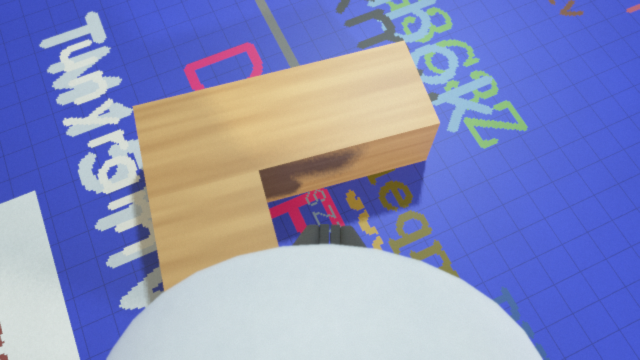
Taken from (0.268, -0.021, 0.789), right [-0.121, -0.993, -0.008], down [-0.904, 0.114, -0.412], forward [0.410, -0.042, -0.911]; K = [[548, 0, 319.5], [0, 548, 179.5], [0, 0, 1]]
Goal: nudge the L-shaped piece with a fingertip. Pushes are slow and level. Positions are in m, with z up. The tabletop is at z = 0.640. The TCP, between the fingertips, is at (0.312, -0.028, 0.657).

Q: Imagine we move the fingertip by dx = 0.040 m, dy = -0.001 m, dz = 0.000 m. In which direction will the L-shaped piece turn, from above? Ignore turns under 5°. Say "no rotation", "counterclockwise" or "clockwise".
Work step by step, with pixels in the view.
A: The push goes from (329, 232) to (316, 99).
In the view, it goes mostly up.
The center of mass is at (268, 176). Projected to the push's height, it's at (266, 167).
The push's line passes right of the center of mass.
Pushing up, right of the center of mass, turns it counterclockwise.
Answer: counterclockwise

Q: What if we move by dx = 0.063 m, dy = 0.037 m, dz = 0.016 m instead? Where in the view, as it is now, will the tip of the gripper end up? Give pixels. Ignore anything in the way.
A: (165, 11)

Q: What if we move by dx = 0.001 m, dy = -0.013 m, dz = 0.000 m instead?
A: (380, 224)

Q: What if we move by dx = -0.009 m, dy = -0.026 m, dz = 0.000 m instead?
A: (437, 255)
